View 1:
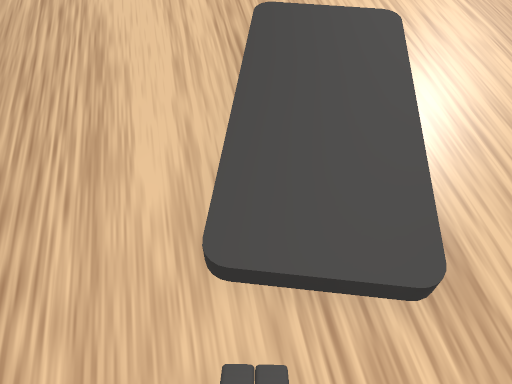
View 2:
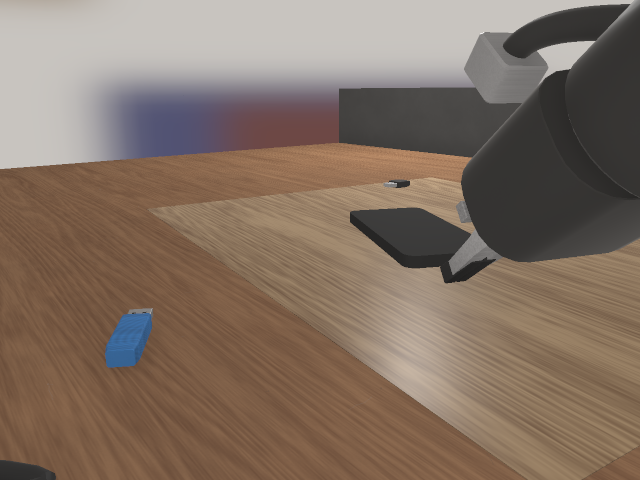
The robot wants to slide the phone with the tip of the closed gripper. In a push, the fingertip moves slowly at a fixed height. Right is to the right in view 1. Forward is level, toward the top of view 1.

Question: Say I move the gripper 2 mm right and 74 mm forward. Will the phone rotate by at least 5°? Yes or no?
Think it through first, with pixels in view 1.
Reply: The push goes from (254, 383) to (261, 165).
In view 1, it goes mostly up.
The center of mass is at (323, 112).
The push's line passes left of the center of mass.
Pushing up, left of the center of mass, turns it clockwise.
Answer: Yes
